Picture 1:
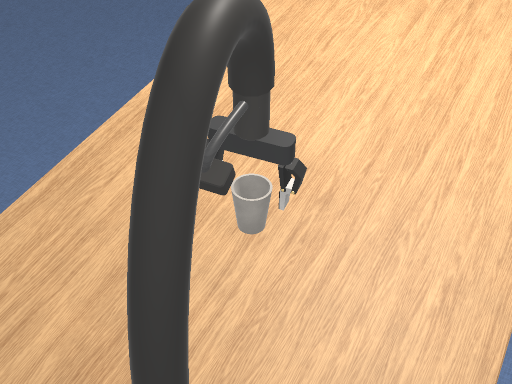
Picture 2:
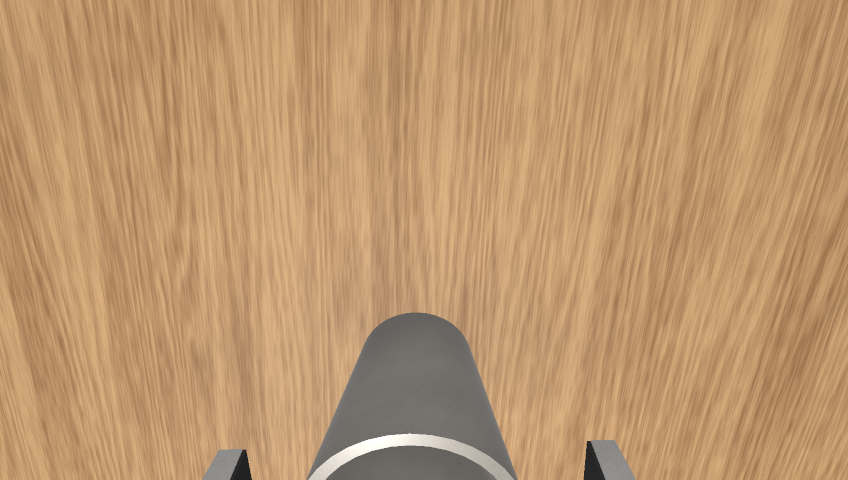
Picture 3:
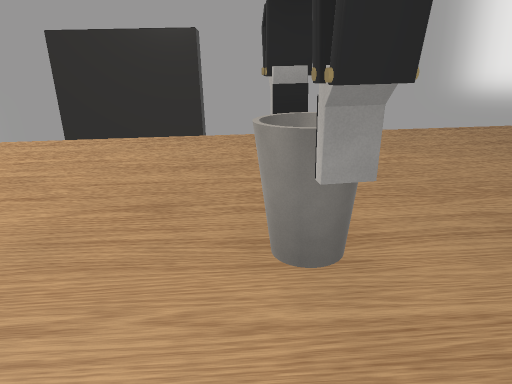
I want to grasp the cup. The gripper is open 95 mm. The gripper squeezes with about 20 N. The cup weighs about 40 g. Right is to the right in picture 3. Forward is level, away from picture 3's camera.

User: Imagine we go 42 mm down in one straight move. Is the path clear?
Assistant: Yes.
